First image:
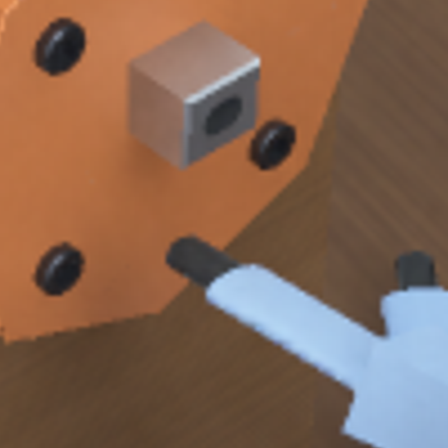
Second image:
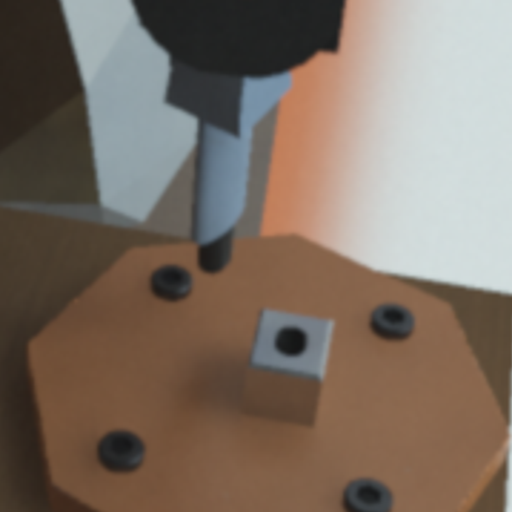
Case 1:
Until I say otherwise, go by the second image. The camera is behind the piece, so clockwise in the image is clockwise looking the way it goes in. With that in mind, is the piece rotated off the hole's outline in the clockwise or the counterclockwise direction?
It's rotated off in the clockwise direction.

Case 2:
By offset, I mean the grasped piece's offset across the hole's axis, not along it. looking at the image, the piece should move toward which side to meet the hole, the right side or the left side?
the right side

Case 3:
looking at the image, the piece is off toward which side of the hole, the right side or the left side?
the left side

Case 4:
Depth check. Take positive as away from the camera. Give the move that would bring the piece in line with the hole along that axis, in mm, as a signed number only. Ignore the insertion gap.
-7.5

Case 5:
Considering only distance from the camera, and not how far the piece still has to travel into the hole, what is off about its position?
It is too far from the camera

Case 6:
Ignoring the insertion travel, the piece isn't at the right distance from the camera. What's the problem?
It's too far from the camera.

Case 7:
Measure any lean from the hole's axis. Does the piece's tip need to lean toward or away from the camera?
It needs to lean toward the camera.

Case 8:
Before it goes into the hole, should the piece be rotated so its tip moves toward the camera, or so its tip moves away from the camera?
It should be rotated so its tip moves toward the camera.

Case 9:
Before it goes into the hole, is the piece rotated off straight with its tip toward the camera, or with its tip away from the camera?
It's rotated with its tip away from the camera.
